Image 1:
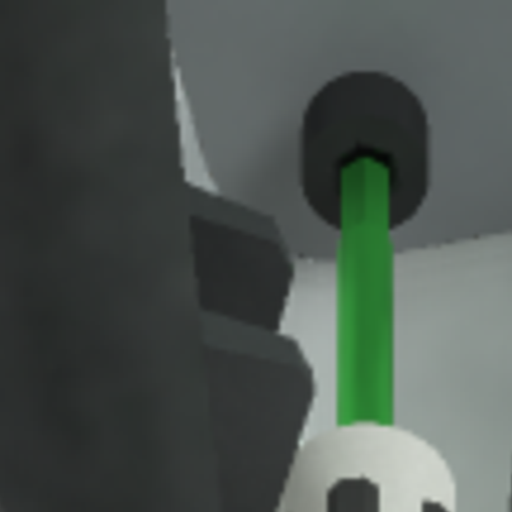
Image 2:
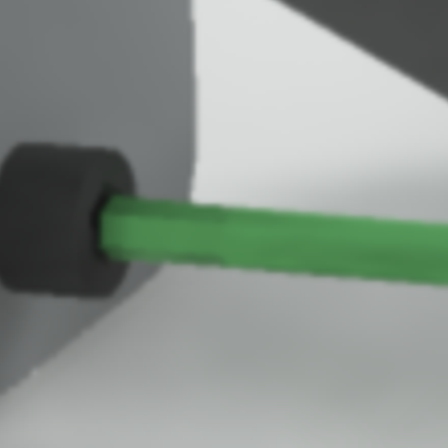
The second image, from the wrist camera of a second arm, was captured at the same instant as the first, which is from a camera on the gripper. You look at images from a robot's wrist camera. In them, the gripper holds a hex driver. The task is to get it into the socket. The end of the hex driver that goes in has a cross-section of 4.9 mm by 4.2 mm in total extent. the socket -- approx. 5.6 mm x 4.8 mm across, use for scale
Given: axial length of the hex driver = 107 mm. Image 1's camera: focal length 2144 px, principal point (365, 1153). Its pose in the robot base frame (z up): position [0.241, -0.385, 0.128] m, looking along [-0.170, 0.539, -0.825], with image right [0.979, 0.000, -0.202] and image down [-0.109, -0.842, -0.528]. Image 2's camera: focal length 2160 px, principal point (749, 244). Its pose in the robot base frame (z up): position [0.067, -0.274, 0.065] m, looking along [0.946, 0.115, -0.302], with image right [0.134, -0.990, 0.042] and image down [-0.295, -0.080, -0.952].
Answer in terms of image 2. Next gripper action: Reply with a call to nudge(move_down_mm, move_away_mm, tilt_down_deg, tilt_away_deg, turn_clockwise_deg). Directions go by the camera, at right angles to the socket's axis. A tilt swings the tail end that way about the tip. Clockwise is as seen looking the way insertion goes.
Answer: nudge(-0.2, 0.0, 0, 0, -12)
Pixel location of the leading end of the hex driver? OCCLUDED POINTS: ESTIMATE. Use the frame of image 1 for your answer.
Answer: (365, 179)
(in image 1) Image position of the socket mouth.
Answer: (365, 176)
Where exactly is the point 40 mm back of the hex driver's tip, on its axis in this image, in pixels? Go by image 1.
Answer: (365, 479)
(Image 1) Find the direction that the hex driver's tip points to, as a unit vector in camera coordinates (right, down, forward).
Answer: [0.00, -0.84, 0.54]
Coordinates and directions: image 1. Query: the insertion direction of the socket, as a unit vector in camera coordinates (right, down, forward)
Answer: [0.00, -0.84, 0.54]
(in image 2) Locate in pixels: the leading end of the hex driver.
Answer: (109, 227)
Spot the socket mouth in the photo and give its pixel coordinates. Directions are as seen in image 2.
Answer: (107, 224)
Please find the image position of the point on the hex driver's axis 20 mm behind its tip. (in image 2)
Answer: (361, 247)
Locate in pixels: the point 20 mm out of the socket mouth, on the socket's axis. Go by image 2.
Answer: (360, 245)
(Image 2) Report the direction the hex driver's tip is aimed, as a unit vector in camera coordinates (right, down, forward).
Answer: [-0.99, -0.08, 0.12]
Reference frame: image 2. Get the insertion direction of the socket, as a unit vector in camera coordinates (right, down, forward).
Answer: [-0.99, -0.08, 0.12]
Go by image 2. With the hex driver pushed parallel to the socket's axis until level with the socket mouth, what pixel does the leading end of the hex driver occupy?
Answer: (107, 226)
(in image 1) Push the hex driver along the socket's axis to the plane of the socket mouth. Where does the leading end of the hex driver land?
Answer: (365, 178)
